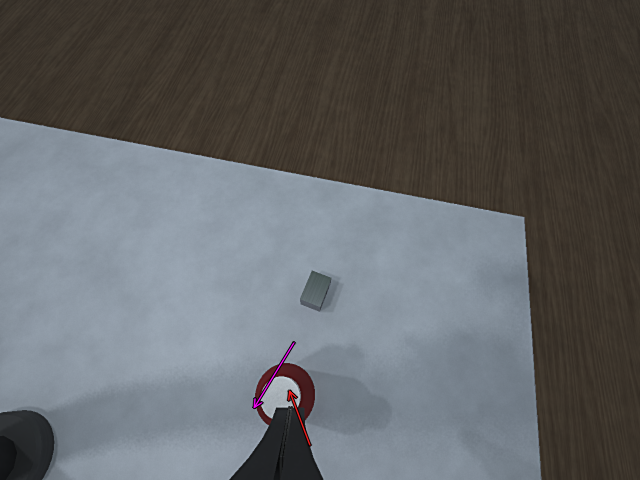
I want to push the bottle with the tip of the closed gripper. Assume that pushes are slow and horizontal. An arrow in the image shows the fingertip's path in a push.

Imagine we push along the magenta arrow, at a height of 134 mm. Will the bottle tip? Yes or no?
Yes

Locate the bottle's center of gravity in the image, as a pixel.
(288, 393)
